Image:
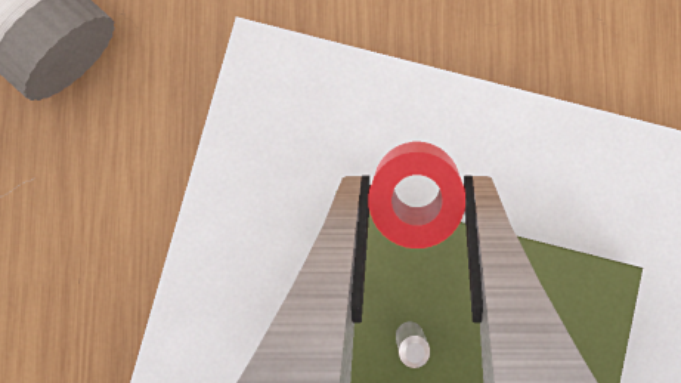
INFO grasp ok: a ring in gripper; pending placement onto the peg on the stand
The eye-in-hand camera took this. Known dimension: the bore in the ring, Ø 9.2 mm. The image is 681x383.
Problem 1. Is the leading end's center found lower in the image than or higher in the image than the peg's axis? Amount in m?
0.041 m higher

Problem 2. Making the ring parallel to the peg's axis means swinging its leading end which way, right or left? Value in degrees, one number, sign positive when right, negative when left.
-3

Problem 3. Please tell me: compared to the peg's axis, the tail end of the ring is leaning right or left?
left

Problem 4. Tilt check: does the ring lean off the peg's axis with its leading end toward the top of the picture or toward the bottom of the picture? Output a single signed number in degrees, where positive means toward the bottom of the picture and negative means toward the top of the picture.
-10
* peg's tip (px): (414, 352)
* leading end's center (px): (417, 184)
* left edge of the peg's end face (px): (405, 352)
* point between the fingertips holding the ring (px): (417, 182)
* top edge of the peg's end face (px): (414, 342)
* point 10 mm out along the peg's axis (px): (417, 360)
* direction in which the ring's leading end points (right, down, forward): [0.00, -0.05, 1.00]

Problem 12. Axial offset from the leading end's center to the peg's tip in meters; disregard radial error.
Can't tell exactly from nearly end-on: roughly 0.039 to 0.061 m. A side view would help.
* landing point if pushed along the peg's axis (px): (406, 187)
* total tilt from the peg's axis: 11 degrees
